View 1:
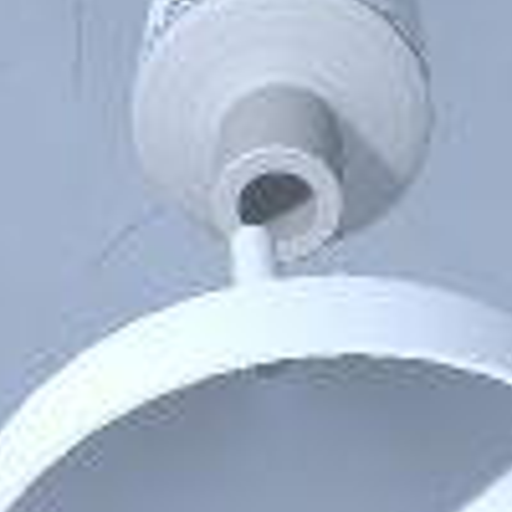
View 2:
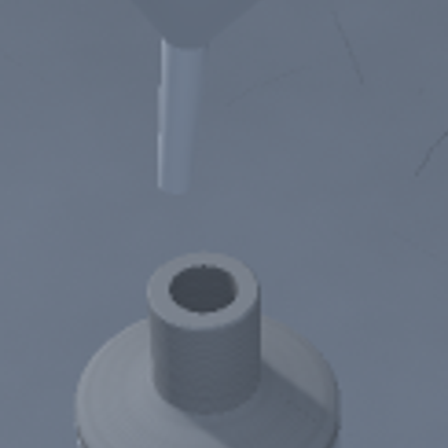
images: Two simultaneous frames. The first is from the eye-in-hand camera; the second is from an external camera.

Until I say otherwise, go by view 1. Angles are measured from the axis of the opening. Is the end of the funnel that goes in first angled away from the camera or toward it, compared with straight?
away
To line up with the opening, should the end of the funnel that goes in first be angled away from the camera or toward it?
toward
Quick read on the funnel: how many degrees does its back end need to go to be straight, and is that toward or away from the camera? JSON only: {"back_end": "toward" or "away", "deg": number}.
{"back_end": "away", "deg": 2}
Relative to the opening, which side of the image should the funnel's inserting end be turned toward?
Right
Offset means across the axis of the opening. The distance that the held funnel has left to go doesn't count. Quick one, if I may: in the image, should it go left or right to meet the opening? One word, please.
right
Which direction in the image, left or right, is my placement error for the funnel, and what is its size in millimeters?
Left, 3 mm
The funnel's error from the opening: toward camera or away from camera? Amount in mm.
Toward camera, 5 mm.
